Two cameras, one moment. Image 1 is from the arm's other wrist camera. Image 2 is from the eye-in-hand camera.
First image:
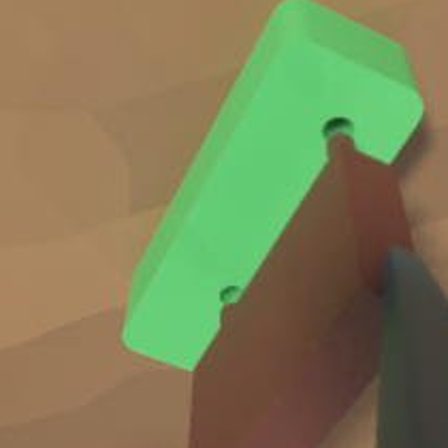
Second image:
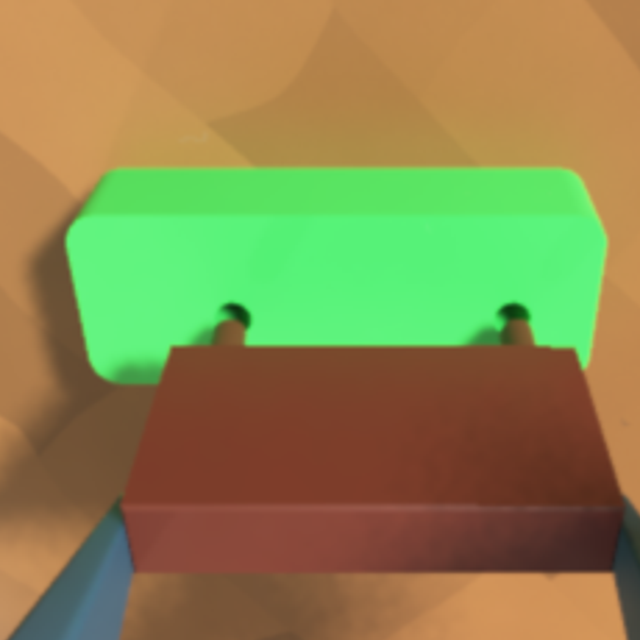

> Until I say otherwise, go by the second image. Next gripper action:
It's lined up and straight, so guide it straight in.
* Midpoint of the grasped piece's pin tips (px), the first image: (282, 233)
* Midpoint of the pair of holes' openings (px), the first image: (282, 219)
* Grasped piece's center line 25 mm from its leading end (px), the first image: (286, 315)
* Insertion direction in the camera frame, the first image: [0.01, -0.61, 0.79]
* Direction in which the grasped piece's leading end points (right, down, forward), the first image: [0.00, -0.62, 0.79]
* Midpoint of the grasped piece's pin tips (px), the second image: (373, 332)
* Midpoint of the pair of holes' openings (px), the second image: (372, 319)
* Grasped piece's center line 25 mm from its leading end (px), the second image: (372, 418)
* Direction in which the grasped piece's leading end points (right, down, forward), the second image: [0.00, -0.63, 0.78]
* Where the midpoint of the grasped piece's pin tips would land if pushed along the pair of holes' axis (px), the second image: (373, 318)
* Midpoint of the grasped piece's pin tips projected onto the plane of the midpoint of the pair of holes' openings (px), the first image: (281, 219)
